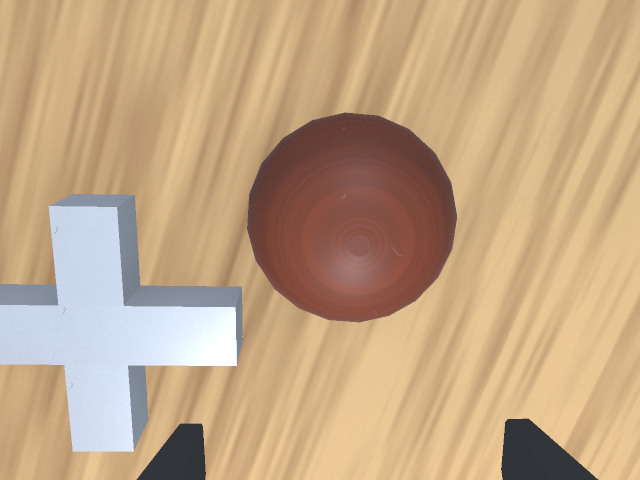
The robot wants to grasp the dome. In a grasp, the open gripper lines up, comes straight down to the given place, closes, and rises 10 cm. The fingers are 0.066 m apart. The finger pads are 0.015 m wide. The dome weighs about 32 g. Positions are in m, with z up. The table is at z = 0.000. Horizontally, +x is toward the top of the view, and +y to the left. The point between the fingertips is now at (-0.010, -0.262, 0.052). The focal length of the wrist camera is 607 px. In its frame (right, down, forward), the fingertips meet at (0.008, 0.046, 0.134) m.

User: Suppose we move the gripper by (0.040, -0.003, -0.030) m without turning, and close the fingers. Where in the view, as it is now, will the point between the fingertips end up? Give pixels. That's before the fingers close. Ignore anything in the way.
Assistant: (358, 238)

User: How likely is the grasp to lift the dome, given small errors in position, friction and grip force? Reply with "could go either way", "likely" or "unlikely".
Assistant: unlikely
